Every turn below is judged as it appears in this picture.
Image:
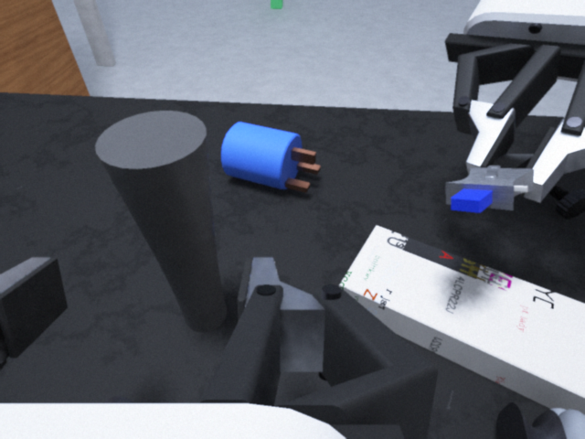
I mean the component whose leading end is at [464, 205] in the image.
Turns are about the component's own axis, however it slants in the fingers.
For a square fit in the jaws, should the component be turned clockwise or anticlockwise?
clockwise
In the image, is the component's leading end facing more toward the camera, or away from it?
toward
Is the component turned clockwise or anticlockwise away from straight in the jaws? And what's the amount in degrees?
16.4 degrees anticlockwise
